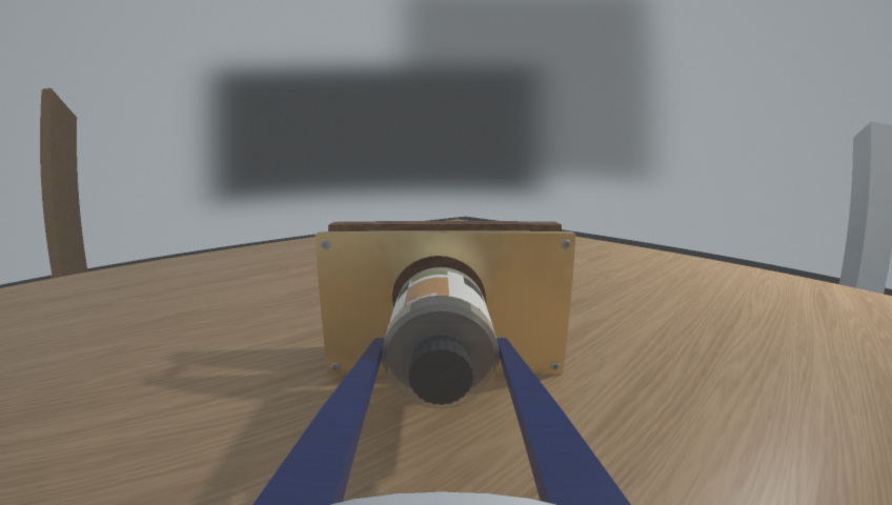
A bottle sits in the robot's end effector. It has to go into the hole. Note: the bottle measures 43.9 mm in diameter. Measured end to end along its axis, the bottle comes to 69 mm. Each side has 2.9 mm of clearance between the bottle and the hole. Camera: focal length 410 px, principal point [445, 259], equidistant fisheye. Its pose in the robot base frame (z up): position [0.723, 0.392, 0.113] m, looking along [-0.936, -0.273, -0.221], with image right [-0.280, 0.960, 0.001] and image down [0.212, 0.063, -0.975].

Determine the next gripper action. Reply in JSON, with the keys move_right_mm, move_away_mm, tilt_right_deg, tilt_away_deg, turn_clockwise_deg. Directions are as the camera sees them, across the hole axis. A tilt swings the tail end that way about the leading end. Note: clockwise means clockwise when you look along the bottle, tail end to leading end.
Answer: {"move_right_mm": -1.0, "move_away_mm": -0.4, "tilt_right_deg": 0, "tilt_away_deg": 0, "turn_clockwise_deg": 0}
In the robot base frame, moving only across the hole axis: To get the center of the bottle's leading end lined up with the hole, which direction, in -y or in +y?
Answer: -y
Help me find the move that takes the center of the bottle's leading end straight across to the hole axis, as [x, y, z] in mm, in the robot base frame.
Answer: [0.3, -1.0, 0.4]
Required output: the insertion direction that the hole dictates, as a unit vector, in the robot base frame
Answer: [-0.96, -0.29, 0.00]
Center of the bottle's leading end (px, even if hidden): [440, 309]
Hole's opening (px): [438, 302]
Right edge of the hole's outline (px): [486, 302]
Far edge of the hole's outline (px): [438, 346]
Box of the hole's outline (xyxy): [390, 256, 486, 345]
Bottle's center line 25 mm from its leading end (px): [440, 328]
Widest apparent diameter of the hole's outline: 96 px
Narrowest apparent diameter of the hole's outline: 90 px
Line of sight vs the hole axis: 18.8 degrees
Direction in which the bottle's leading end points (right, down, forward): [-0.01, -0.22, 0.98]
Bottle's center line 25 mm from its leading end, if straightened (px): [440, 328]
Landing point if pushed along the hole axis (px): [440, 303]
